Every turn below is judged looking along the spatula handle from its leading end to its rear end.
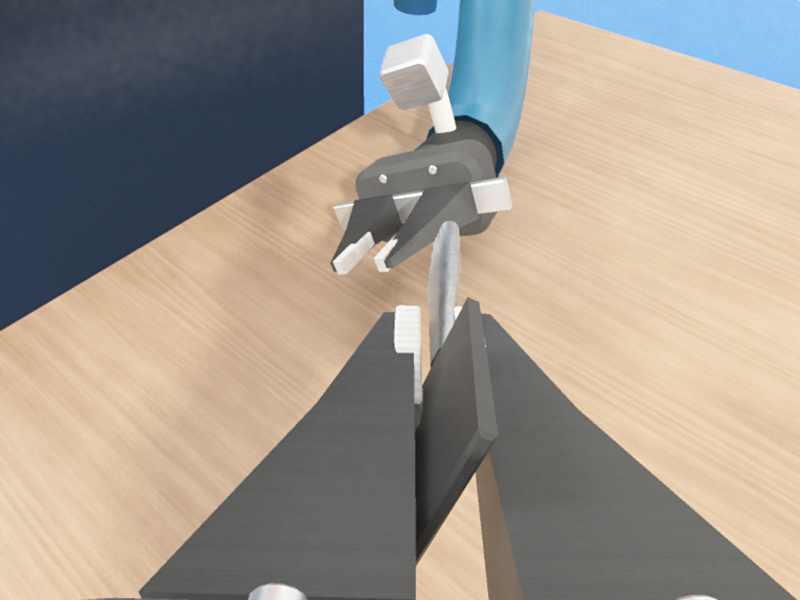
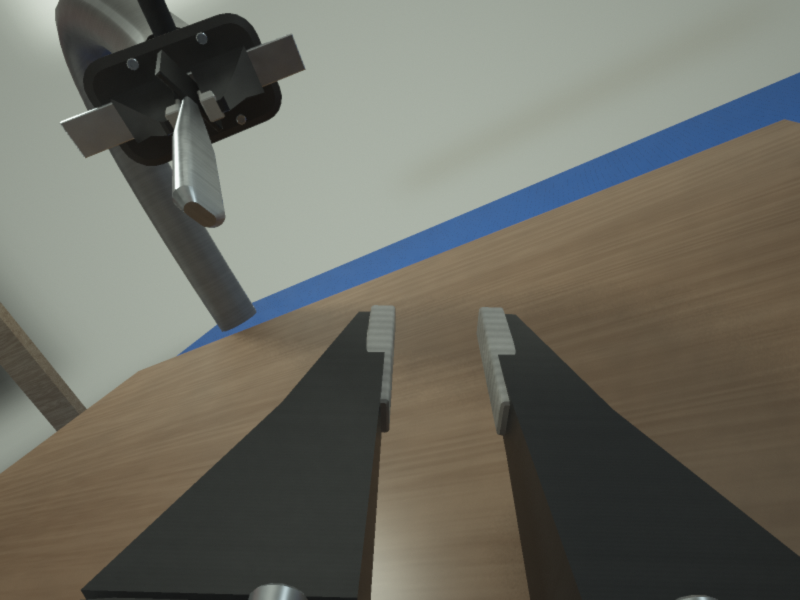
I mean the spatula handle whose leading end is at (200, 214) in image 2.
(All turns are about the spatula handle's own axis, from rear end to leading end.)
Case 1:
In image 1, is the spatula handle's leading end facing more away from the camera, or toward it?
away

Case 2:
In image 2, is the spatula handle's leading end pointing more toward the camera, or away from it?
toward

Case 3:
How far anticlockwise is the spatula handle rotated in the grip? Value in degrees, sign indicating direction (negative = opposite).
22

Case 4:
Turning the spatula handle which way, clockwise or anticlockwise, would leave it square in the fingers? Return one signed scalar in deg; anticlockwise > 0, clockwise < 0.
-22
